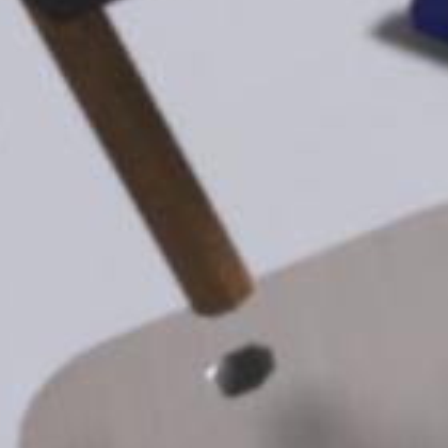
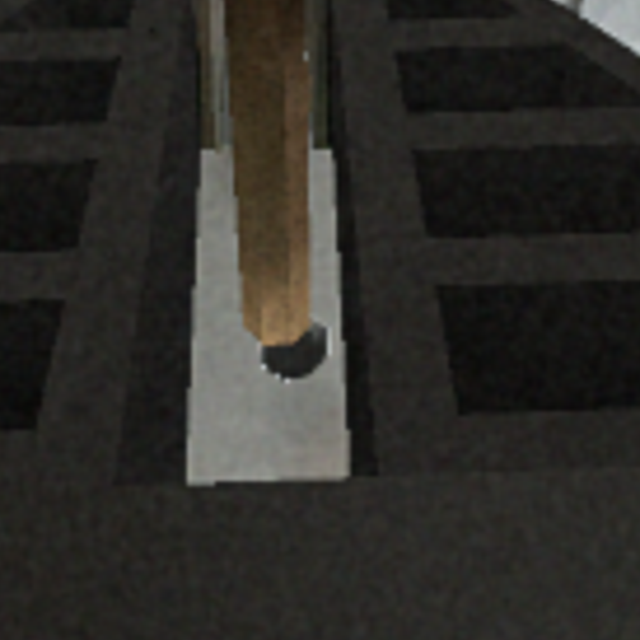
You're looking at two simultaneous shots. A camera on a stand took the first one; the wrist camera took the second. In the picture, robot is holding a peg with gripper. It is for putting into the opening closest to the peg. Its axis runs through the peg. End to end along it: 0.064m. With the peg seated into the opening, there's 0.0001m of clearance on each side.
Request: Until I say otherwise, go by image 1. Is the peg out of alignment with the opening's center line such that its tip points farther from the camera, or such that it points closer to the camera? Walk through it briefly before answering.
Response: If it were straight, the peg would be seen about 52° from end-on
It's seen about 61° from end-on
Its back end leans 61 - 52 = 9° farther from the camera, so its tip points closer to the camera
Final answer: closer
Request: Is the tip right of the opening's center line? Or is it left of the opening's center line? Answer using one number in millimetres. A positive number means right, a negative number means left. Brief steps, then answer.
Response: Tip at (224, 297), opening at (242, 370)
Gap along the axis ≈ 10.0 mm
Pushed straight in, it lands at (264, 361)
Its miss has a component of 23.3 px right
Scale that way ≈ 9.39 px/mm
Offset = 23.3 / 9.39 = 2.5 mm
Final answer: 2.5
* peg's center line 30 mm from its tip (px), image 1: (99, 72)
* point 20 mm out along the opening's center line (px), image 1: (162, 242)
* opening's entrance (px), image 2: (293, 344)
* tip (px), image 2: (276, 313)
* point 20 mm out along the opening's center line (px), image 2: (257, 233)
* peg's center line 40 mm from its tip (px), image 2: (266, 46)
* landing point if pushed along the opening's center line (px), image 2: (294, 367)
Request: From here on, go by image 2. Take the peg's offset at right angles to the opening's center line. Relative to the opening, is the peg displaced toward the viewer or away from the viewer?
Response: Toward the viewer
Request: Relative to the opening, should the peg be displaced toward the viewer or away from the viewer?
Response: Away from the viewer
